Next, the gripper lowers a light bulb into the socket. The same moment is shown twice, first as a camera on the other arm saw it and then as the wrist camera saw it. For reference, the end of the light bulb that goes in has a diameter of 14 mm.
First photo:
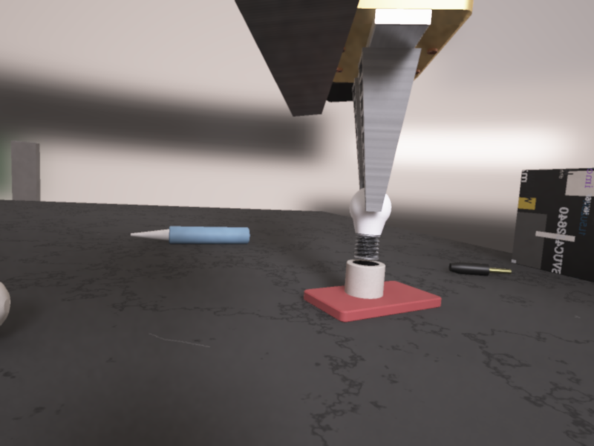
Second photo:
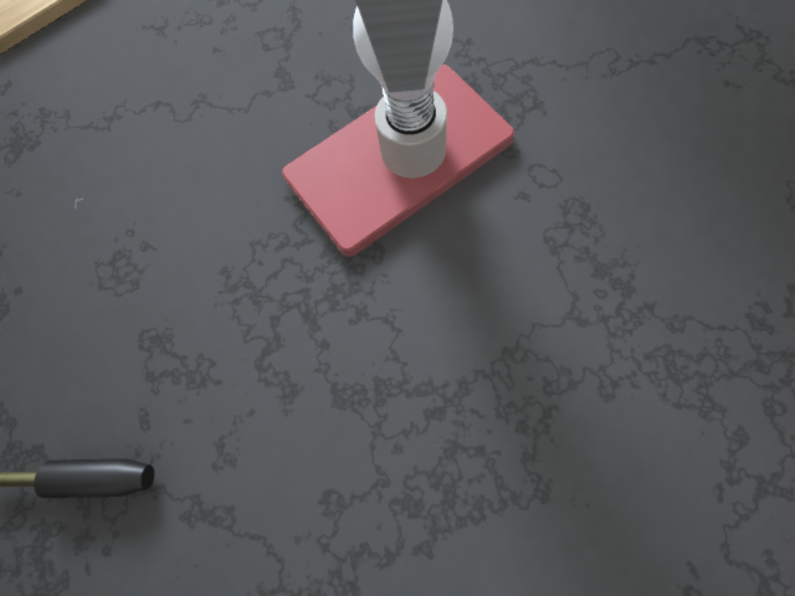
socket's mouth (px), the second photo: (410, 113)
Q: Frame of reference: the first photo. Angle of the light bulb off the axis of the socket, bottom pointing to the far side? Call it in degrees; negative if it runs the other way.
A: -4
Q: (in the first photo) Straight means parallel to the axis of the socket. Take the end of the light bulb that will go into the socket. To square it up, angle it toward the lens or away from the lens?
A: Away from the lens
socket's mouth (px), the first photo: (365, 263)
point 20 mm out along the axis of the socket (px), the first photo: (368, 227)
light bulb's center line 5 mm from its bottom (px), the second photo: (409, 100)
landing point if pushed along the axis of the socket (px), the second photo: (410, 117)
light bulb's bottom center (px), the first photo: (365, 258)
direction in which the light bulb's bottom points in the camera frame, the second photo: [0.08, 0.24, 0.97]
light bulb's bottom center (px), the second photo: (410, 111)
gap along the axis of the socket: 0.24 cm
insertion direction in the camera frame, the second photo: [0.07, 0.31, 0.95]
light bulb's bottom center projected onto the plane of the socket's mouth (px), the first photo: (365, 262)
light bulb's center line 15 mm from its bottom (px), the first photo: (368, 231)
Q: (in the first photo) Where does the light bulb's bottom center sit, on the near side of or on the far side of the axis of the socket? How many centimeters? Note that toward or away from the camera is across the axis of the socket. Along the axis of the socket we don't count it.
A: far side, 0.13 cm
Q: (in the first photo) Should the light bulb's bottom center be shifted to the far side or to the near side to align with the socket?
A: near side
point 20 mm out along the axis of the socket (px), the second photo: (406, 58)
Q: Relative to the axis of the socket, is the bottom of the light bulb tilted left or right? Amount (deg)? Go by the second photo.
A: right, 1°
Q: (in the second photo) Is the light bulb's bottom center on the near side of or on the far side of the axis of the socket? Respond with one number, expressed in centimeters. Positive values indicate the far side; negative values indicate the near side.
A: -0.13
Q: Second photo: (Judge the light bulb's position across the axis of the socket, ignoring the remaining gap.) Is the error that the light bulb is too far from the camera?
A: No
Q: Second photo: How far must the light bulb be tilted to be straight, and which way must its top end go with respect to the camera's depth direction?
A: 4 degrees, top end away from the camera
